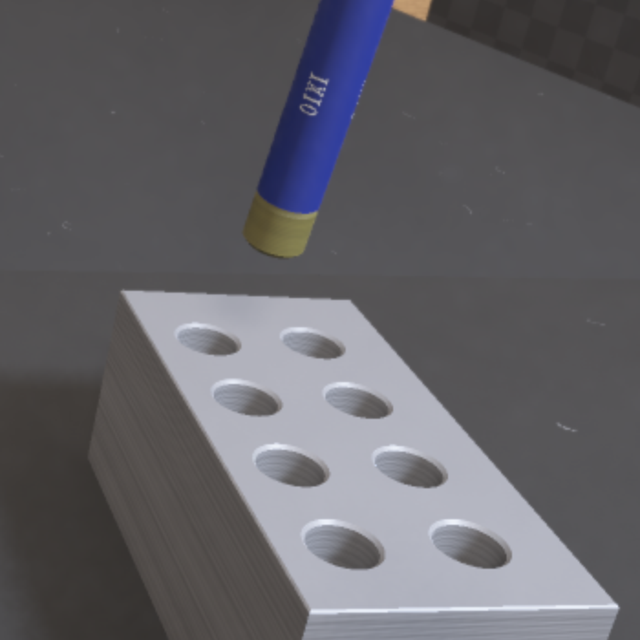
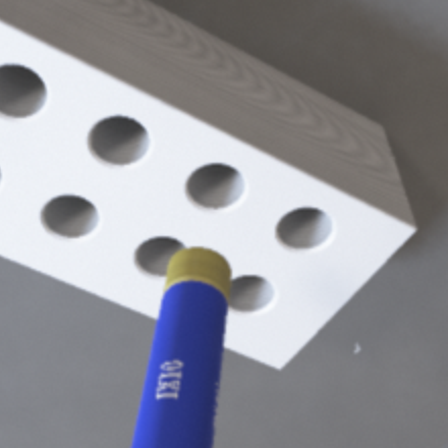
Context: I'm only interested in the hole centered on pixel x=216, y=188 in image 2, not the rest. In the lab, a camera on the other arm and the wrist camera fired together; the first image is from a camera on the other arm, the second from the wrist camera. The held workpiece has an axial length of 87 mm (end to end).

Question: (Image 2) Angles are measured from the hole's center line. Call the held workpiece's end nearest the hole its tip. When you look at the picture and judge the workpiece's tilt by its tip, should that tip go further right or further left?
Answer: The tip should go further left.
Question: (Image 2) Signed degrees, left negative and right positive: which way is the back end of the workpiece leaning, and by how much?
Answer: -7°
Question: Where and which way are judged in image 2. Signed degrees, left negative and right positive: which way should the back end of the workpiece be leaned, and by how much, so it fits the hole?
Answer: +7°
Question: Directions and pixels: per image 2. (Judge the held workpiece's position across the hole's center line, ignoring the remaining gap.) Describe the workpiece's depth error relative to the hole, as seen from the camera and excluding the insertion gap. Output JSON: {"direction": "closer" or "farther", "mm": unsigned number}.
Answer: {"direction": "closer", "mm": 9}
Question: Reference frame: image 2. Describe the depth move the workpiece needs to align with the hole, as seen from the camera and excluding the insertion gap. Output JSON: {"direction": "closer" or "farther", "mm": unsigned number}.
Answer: {"direction": "farther", "mm": 9}
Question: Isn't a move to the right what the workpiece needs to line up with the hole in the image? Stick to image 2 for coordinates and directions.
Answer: Yes
